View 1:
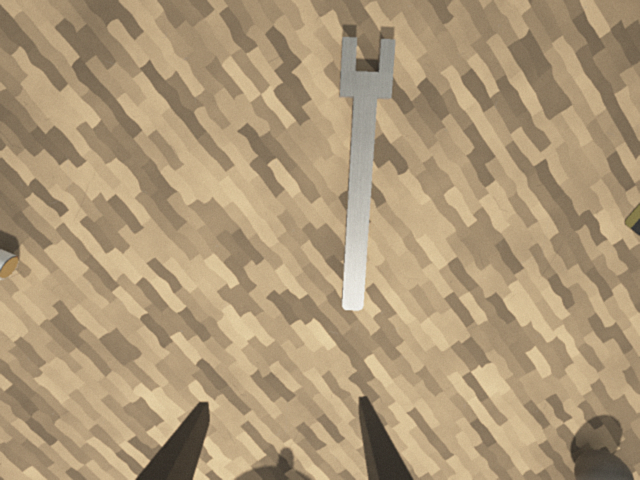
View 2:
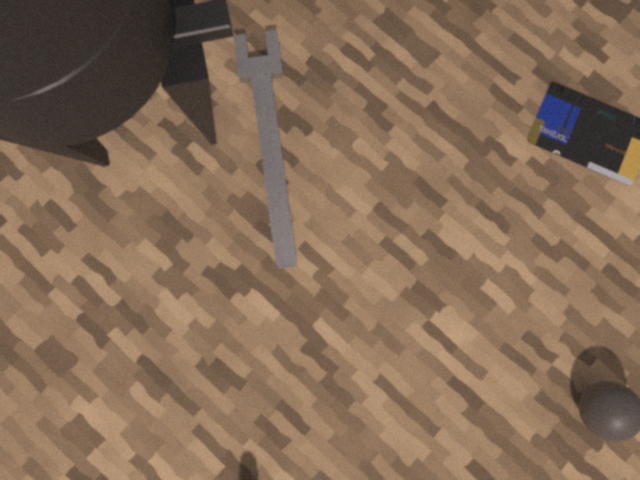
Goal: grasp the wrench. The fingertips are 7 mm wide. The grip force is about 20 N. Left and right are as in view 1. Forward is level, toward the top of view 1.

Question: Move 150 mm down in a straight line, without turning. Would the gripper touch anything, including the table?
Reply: No.
